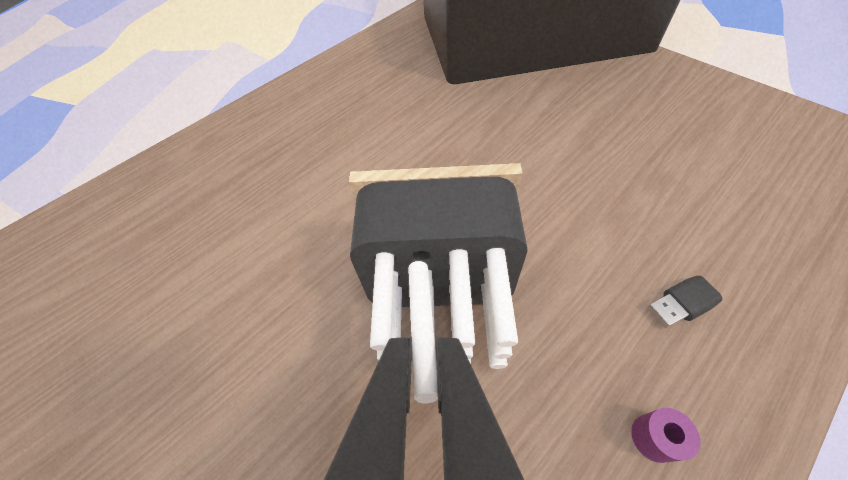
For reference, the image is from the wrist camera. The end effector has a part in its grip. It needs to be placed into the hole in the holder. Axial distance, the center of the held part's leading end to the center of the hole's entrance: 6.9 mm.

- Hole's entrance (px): (421, 257)
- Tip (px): (418, 266)
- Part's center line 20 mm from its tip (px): (421, 311)
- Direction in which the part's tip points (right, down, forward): [-0.06, -0.69, 0.72]
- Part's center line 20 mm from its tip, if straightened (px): (418, 317)
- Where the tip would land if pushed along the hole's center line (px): (418, 251)

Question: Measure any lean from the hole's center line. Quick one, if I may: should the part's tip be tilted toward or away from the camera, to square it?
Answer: Toward

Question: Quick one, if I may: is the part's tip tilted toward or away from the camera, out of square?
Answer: Away

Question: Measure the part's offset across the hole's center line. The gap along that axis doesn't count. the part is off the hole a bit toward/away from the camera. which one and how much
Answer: toward, 4.4 mm

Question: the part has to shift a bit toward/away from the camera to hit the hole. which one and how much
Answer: away, 4.4 mm

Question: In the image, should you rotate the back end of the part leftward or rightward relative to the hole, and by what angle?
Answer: Leftward, 3°

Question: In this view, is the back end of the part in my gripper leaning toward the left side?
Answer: No
